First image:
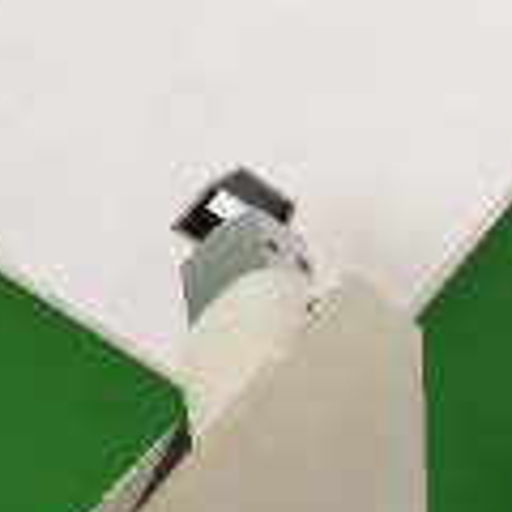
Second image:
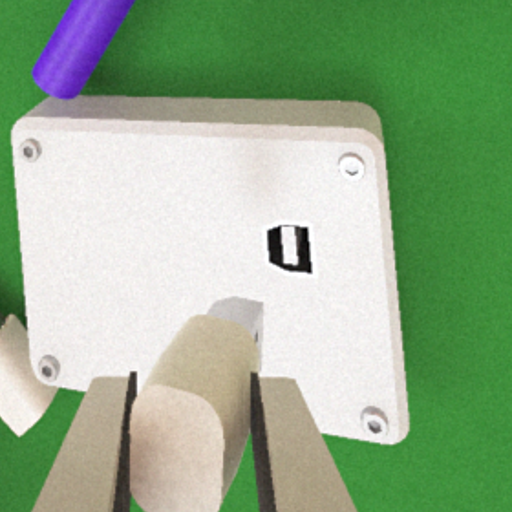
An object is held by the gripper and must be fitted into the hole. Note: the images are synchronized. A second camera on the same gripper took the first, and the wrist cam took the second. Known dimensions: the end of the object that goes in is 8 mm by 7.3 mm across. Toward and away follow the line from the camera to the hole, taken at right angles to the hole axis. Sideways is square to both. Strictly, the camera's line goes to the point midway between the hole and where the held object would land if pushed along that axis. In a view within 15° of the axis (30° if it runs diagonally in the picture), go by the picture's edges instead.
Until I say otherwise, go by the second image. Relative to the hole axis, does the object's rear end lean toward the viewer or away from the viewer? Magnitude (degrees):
Toward, 17°
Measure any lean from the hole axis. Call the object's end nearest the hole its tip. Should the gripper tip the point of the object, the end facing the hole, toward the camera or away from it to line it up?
Toward the camera
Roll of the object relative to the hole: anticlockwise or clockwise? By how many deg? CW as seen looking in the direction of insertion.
Clockwise, 5°
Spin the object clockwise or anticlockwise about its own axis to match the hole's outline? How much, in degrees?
Anticlockwise, 5°
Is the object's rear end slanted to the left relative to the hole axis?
Yes
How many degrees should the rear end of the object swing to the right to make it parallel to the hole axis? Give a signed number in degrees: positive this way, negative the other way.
6
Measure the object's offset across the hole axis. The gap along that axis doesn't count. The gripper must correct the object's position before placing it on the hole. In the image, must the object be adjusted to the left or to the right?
To the right
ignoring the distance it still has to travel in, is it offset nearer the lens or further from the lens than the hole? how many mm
further from the lens, 1.5 mm
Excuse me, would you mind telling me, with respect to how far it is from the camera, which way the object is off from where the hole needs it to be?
Too far from the camera
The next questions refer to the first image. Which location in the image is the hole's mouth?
(240, 219)
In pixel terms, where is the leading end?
(247, 252)
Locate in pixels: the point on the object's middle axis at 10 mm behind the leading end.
(262, 319)
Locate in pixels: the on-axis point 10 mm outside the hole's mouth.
(223, 261)
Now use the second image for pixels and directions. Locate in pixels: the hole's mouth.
(288, 248)
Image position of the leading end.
(238, 328)
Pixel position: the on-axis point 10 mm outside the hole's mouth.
(282, 289)
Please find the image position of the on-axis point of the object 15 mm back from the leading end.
(211, 381)
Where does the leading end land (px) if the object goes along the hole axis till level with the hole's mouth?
(257, 245)
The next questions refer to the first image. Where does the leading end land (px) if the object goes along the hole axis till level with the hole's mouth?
(276, 176)
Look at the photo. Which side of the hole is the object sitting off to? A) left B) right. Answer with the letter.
B
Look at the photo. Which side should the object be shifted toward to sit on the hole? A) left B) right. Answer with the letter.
A
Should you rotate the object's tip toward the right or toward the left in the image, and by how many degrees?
Toward the right, 17°
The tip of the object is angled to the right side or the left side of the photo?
It is angled to the left side.
